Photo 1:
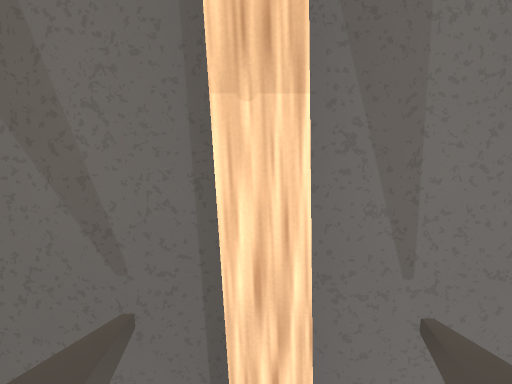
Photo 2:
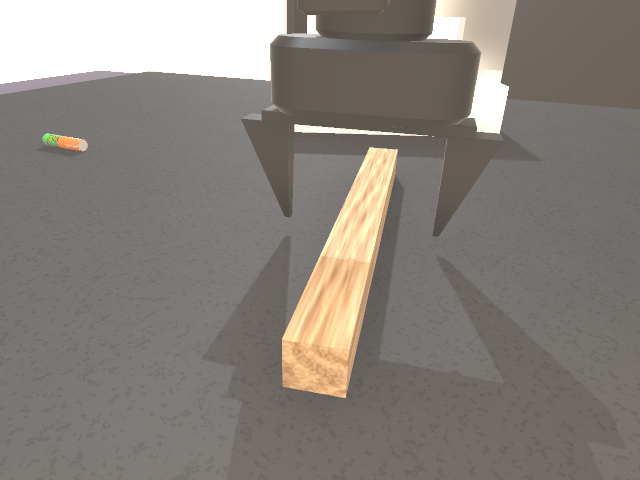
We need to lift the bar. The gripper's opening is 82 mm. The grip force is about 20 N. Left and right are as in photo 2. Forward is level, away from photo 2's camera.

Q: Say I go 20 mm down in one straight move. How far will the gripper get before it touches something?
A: About 8 mm
